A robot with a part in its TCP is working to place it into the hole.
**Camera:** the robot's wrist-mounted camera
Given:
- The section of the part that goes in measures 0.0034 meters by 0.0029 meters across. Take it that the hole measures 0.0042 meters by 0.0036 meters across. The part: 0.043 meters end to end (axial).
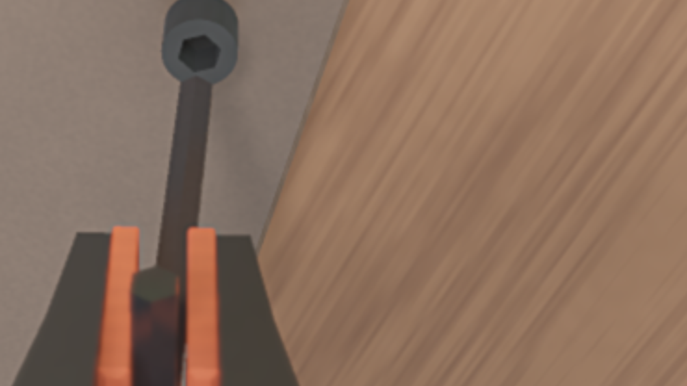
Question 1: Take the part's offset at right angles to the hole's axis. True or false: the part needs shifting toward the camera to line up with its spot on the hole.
True
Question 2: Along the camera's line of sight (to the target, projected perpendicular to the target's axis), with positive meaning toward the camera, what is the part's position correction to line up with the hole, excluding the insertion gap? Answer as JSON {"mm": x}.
{"mm": 1}
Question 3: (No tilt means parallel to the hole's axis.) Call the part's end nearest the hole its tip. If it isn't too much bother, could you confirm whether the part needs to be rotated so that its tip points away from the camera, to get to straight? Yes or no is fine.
Yes
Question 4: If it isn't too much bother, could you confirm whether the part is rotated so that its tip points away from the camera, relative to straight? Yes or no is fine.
No
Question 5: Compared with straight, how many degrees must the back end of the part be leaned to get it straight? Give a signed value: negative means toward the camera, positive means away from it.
-3.3°
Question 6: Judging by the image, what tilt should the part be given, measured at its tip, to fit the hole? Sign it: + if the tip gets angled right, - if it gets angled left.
-1.6°
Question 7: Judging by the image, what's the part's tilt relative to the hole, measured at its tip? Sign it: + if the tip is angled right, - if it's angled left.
1.6°
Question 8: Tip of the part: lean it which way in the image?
Left
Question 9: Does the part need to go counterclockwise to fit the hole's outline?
No
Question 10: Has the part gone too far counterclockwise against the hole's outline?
Yes
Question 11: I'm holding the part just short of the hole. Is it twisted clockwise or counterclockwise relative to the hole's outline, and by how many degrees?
Counterclockwise, 12.9 degrees.
